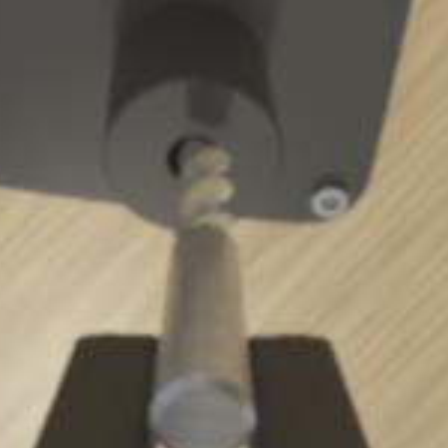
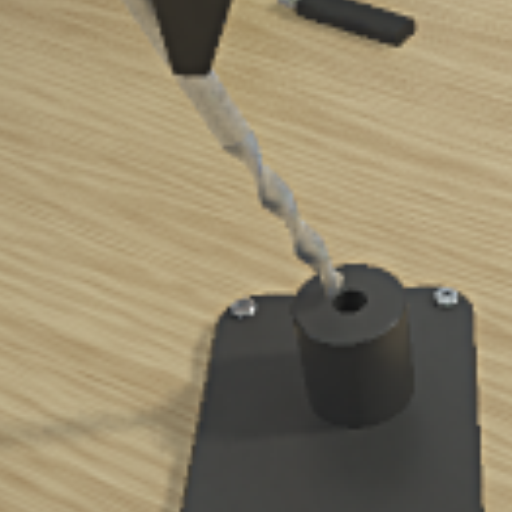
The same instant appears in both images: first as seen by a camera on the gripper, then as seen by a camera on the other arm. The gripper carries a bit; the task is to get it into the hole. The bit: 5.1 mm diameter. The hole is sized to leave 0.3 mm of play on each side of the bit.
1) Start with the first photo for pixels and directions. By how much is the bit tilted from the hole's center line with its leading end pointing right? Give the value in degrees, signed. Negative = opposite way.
1
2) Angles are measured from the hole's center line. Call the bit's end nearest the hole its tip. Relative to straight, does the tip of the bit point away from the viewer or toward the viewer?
away
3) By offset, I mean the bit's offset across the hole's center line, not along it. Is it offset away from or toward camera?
Toward
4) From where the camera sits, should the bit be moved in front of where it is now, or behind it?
behind
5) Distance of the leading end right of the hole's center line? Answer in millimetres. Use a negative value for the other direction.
1.3
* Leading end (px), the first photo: (205, 155)
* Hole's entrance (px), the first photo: (193, 159)
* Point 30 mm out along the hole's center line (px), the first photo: (201, 329)
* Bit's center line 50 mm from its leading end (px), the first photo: (203, 316)
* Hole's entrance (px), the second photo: (349, 301)
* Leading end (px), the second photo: (334, 286)
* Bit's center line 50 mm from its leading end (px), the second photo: (189, 67)
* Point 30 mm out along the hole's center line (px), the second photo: (329, 164)
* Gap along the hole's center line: 2.9 mm
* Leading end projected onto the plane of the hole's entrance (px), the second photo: (336, 298)
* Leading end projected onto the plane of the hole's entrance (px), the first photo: (204, 142)
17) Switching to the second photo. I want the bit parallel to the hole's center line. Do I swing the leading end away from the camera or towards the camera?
Towards
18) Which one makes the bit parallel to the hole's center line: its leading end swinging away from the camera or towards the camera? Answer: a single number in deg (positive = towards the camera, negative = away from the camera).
2
